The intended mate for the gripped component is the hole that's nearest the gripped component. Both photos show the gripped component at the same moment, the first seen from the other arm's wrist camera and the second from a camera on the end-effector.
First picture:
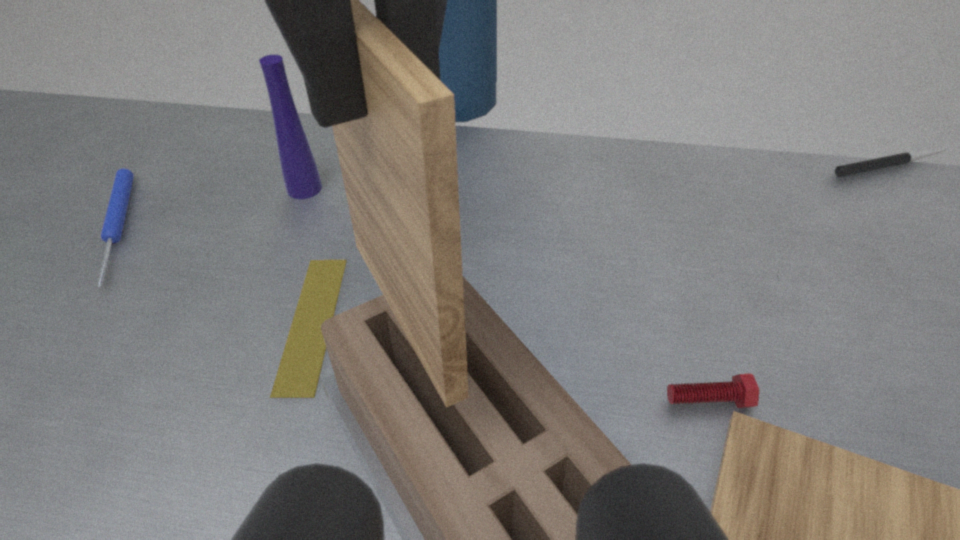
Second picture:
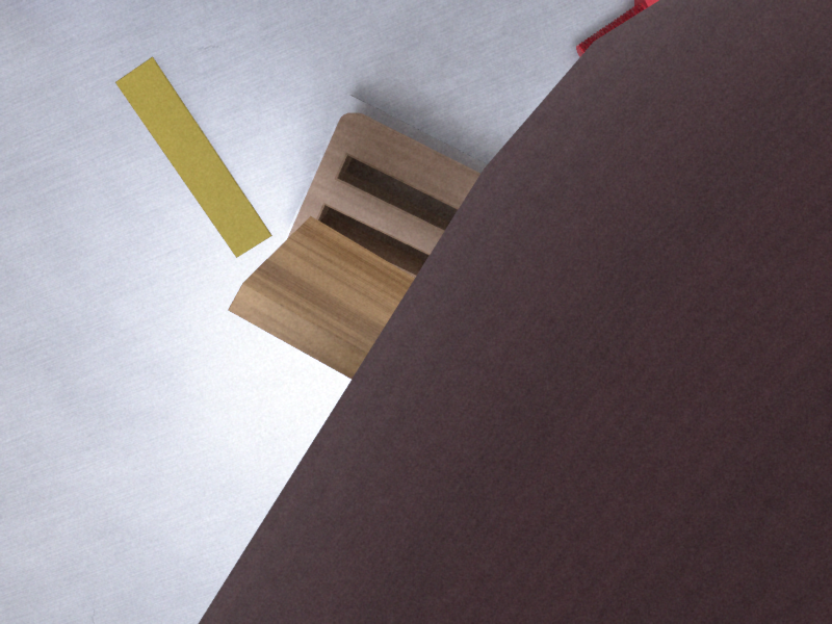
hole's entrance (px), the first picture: [422, 382]
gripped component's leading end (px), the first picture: [406, 314]
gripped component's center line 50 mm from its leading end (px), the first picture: [384, 163]
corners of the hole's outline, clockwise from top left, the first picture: [363, 319], [385, 309], [494, 460], [469, 475]
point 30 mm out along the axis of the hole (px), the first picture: [413, 318]
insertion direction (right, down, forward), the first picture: [0.02, 0.72, 0.69]
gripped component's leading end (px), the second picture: [402, 281]
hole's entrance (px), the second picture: [411, 260]
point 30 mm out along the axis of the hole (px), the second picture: [410, 280]
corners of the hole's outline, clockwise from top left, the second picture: [324, 205], [504, 291], [493, 312], [314, 227]
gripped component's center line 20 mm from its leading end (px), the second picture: [401, 299]
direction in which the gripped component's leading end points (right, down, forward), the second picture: [0.00, -0.28, 0.96]
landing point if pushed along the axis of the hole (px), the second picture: [403, 260]
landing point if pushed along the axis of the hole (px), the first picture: [415, 379]

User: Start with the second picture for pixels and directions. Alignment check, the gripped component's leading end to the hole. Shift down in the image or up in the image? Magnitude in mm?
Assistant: 0 mm

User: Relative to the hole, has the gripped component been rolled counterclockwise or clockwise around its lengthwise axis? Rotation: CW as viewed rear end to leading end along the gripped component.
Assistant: clockwise

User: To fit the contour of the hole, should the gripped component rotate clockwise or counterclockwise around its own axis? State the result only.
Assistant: counterclockwise
